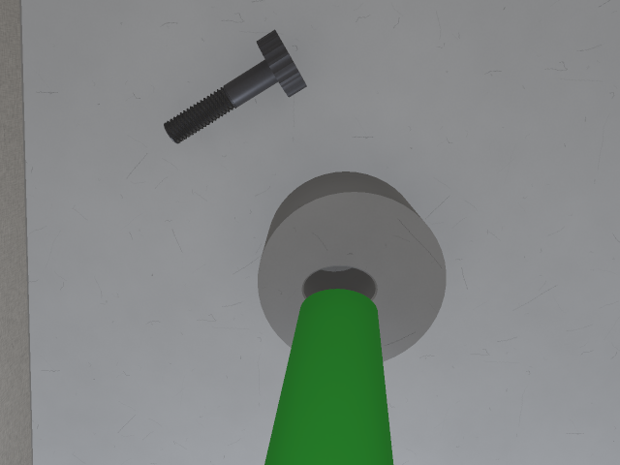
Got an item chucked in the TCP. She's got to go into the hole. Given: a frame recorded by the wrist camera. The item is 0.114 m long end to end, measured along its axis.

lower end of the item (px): [338, 312]
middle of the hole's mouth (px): [339, 289]
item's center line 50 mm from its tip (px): [334, 385]
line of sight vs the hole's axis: 23°
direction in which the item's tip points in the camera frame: [0.08, -0.30, 0.95]
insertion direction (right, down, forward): [0.00, -0.29, 0.96]
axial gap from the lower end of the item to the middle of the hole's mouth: 21 mm
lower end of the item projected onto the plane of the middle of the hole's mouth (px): [336, 291]
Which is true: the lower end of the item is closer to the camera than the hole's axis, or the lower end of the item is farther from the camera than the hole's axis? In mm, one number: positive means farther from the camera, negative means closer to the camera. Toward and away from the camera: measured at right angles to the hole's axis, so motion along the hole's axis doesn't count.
1
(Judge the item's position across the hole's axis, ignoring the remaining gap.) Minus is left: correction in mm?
2 mm
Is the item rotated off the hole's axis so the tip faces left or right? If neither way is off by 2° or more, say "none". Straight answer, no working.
right
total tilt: 5°
